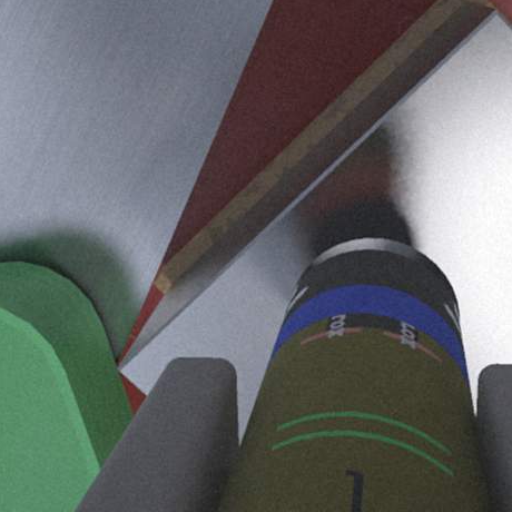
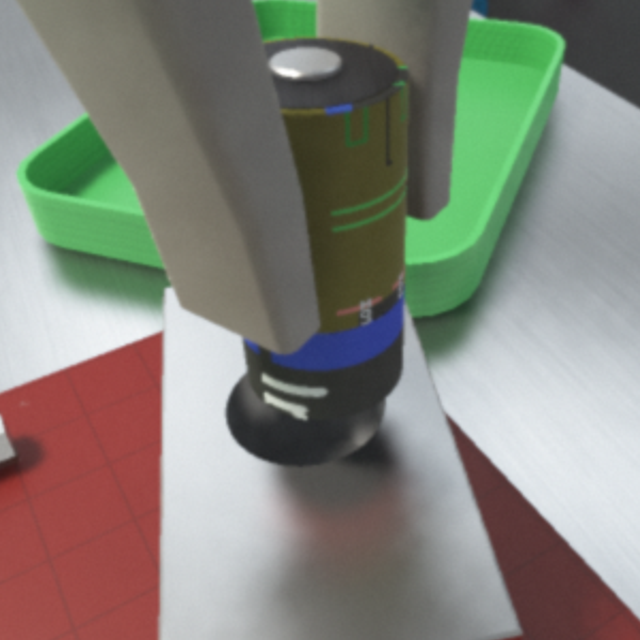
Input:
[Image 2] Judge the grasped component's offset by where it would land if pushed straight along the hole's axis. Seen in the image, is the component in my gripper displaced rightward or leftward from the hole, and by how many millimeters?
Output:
Rightward, 4.2 mm

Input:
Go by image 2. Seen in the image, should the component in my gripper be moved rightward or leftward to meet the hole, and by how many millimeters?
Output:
Leftward, 4.2 mm

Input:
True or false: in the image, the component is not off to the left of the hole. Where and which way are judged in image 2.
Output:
True

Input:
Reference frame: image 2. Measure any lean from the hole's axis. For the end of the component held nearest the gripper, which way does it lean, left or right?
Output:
right

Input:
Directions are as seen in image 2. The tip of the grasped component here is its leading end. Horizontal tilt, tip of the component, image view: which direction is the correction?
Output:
Right

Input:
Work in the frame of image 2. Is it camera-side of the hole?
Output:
Yes.

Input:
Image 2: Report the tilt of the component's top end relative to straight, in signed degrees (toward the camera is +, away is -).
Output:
-2°

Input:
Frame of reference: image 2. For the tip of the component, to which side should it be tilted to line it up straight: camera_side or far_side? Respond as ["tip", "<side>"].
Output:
["tip", "far_side"]
